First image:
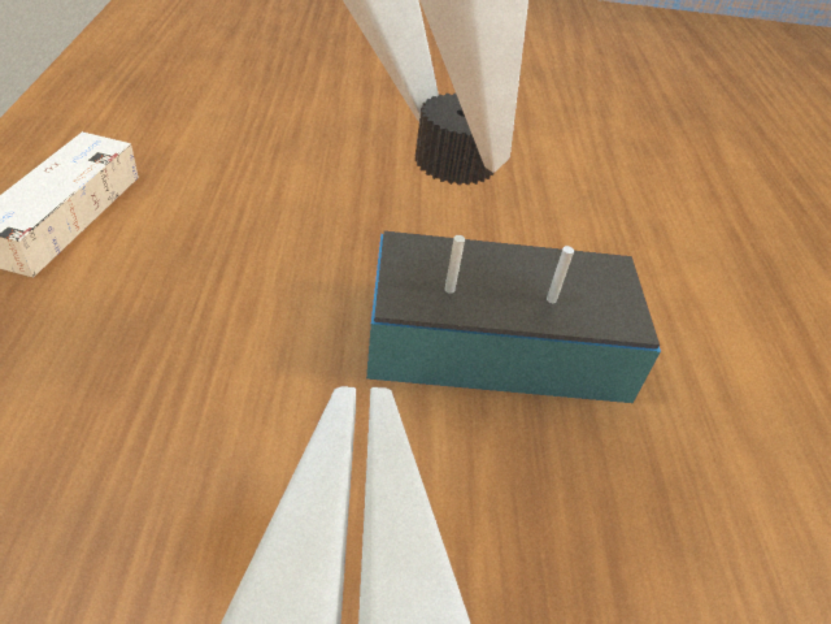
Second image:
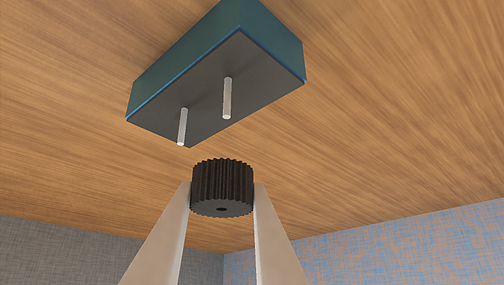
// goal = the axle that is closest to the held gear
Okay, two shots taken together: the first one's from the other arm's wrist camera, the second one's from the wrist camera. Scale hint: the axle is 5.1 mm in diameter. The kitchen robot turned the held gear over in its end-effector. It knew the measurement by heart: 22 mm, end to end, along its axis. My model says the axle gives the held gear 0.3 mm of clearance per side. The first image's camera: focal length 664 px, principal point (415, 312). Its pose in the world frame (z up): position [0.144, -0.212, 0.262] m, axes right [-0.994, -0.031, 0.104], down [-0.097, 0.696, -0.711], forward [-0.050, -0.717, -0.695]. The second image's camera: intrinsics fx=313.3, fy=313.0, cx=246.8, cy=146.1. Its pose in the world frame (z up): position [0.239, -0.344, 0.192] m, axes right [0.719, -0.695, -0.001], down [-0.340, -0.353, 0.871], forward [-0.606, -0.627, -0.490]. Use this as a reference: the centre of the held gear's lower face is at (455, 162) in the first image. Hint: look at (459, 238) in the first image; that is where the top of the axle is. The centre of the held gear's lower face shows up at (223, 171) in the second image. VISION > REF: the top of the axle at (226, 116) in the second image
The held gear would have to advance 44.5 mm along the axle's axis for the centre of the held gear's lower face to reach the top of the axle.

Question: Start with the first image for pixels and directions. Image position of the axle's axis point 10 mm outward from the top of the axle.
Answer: (462, 221)

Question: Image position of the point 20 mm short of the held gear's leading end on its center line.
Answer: (463, 116)

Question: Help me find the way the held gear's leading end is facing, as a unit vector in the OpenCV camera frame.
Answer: [-0.11, 0.72, 0.69]

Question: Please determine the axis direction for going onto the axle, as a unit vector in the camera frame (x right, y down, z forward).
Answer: [-0.10, 0.71, 0.70]

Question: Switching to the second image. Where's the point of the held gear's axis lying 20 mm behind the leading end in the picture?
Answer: (221, 206)

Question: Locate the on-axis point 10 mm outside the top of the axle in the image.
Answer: (226, 129)

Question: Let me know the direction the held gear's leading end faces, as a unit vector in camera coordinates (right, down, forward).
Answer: [0.00, -0.88, 0.48]

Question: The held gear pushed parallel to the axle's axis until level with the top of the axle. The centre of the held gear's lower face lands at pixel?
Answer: (225, 105)

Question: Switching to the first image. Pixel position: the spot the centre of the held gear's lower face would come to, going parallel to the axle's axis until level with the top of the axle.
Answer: (440, 248)

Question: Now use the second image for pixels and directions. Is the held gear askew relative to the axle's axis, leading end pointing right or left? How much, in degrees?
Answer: 0°

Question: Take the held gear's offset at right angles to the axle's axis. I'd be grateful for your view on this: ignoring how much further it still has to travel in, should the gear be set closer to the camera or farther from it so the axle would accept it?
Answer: farther

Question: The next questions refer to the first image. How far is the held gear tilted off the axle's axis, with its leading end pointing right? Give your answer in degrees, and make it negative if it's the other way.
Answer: 0
